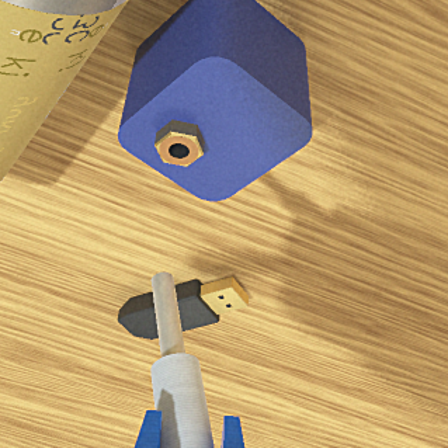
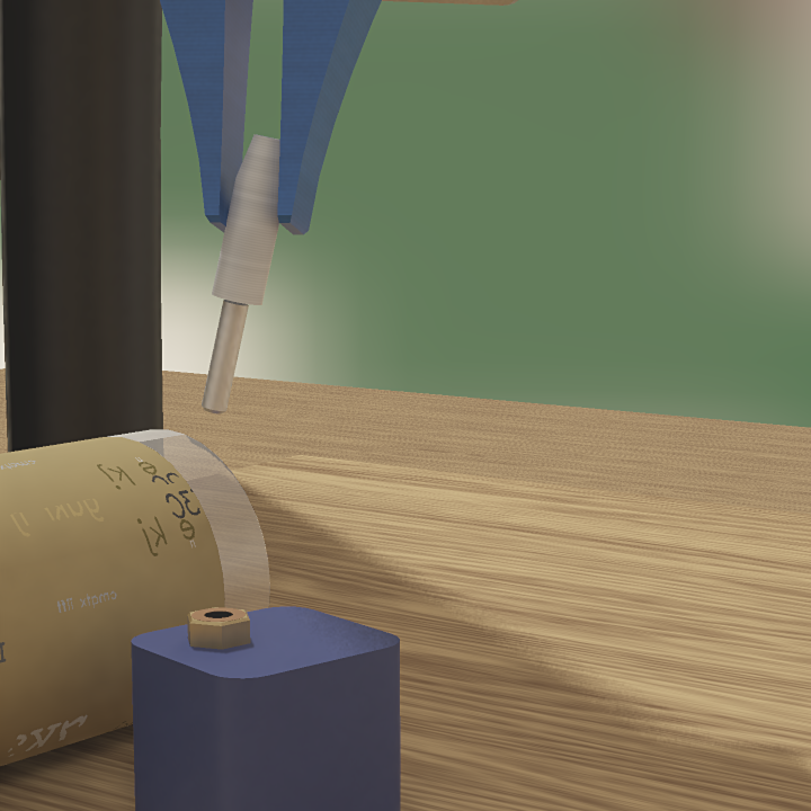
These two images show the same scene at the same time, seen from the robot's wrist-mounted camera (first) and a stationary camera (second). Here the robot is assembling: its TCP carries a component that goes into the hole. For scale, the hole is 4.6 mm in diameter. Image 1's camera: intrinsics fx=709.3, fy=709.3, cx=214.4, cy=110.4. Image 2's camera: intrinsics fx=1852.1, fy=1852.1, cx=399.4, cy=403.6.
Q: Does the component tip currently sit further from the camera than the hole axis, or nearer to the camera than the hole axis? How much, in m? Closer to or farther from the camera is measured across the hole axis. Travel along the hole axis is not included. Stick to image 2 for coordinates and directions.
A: 0.0001 m further
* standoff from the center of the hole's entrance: 0.0325 m
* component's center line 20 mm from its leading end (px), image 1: (176, 378)

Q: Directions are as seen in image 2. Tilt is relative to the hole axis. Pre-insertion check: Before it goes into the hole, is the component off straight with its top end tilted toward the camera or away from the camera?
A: Its top end is tilted 2° toward the camera.

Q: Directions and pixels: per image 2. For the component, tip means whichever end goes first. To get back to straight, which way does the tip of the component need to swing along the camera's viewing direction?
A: Toward the camera

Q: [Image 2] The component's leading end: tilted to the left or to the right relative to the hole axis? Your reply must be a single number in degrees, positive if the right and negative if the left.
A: -13

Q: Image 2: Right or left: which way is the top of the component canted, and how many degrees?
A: Right, 13 degrees
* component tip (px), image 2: (213, 411)
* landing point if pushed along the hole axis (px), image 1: (177, 150)
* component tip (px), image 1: (161, 276)
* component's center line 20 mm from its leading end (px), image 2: (239, 286)
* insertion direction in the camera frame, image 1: [0.05, -0.65, 0.75]
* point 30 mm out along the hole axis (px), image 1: (164, 265)
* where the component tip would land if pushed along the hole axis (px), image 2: (216, 614)
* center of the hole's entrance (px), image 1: (178, 150)
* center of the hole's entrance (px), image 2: (218, 614)
